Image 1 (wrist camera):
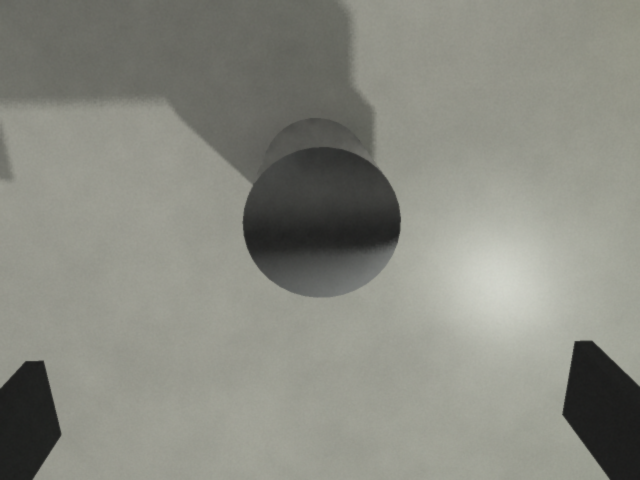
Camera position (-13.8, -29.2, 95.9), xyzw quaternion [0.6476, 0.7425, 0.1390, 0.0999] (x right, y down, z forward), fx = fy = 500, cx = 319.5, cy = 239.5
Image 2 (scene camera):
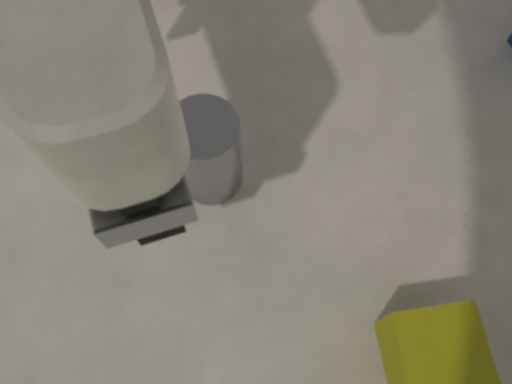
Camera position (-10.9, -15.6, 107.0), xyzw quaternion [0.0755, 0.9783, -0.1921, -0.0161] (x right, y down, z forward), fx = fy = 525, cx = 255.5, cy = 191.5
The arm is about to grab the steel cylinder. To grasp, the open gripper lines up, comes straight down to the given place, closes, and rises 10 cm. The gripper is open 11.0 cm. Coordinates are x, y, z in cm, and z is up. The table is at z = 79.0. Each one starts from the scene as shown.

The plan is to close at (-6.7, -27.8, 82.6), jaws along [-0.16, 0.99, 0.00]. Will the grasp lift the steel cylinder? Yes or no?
No

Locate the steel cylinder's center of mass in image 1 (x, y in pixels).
(318, 194)

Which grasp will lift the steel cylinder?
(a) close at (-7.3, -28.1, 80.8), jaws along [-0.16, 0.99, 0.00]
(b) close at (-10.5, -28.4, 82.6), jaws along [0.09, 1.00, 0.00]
(b)

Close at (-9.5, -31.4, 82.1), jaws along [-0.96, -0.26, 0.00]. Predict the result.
The fingers miss it, and close on air.

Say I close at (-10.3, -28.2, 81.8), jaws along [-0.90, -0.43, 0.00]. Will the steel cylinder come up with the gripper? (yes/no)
yes

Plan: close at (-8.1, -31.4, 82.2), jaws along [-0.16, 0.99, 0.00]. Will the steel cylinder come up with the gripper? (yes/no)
no

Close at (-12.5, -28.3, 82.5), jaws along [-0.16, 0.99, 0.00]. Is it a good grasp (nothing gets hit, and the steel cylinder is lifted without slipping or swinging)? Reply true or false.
false

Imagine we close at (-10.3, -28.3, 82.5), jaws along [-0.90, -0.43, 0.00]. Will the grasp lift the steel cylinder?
Yes

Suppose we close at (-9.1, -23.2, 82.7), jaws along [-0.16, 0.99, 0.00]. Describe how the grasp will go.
A finger hits the steel cylinder on the way in.

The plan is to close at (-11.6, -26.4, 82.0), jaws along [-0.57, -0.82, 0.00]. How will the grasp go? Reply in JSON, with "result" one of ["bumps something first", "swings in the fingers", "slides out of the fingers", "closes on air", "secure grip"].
{"result": "slides out of the fingers"}

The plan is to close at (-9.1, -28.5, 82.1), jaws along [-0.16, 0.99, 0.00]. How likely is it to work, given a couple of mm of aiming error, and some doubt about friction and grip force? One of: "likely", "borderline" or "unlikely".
likely

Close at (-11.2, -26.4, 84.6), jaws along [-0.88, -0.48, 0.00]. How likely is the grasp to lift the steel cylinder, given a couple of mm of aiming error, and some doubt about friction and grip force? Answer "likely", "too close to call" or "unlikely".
too close to call
